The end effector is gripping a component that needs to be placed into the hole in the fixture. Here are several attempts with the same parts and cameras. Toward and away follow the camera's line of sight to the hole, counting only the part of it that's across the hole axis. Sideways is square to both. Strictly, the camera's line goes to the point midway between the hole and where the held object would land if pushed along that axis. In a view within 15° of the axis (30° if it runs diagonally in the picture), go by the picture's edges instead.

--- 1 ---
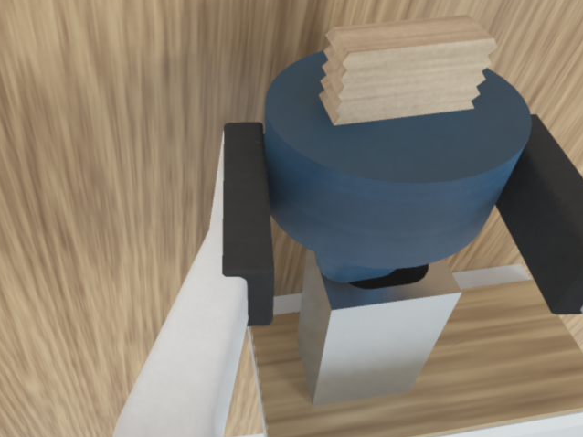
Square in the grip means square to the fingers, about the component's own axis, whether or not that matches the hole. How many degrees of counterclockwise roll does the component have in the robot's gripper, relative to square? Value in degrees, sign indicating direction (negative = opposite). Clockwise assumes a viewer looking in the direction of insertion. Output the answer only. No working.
9
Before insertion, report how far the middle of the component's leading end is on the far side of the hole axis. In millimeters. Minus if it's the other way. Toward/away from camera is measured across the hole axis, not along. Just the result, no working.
-2
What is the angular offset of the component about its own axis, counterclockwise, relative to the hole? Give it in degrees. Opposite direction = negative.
2
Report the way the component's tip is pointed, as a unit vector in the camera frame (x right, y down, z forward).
[0.00, 0.71, 0.71]

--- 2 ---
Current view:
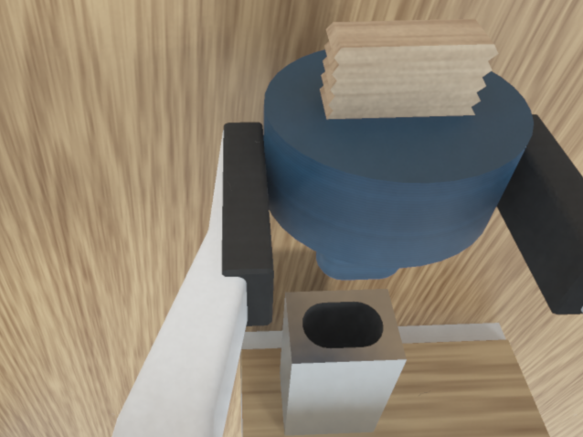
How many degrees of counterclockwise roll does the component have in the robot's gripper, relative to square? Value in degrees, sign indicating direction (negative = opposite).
0
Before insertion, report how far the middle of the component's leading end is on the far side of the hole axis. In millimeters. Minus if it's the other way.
0
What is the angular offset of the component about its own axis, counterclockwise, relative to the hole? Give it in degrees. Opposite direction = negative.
0
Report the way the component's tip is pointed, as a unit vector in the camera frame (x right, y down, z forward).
[0.01, 0.71, 0.71]

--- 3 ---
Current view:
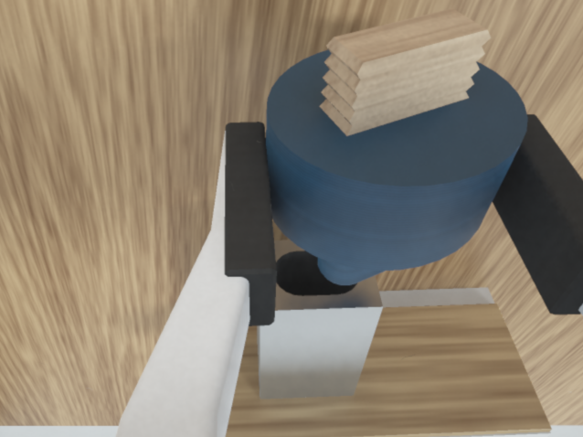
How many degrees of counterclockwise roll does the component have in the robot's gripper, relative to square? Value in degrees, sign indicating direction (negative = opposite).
23
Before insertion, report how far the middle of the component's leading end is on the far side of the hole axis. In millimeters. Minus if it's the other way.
-3
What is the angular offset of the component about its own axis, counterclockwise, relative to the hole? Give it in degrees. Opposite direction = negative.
23
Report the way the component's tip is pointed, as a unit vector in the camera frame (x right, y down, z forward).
[0.00, 0.70, 0.71]

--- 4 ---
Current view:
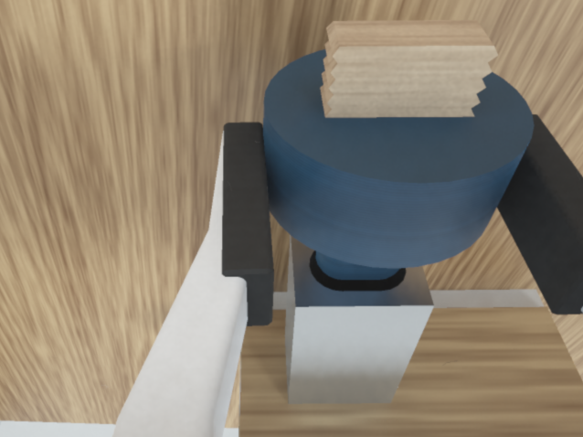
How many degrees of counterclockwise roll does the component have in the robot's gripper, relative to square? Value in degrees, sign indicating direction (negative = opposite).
-2
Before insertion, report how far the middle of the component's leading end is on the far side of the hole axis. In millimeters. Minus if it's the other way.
1
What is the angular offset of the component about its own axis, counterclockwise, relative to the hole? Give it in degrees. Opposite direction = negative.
0
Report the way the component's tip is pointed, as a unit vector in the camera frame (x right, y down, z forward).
[0.01, 0.71, 0.71]

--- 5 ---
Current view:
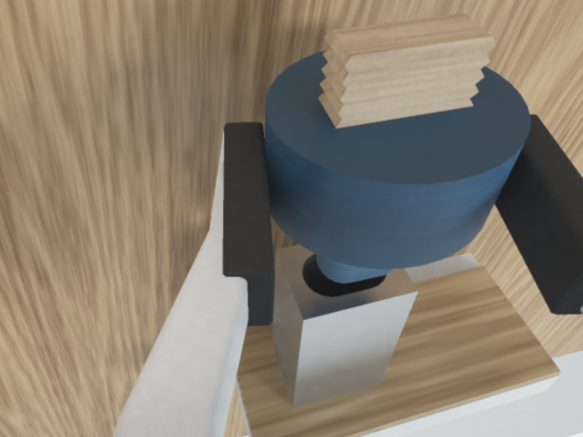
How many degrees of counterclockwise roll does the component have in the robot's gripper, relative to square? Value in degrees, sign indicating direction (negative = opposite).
12
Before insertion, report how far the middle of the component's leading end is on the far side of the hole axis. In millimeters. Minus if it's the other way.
-4
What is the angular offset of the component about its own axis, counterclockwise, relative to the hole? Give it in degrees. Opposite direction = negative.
-1
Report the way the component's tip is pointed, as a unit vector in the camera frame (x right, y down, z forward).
[0.00, 0.70, 0.71]
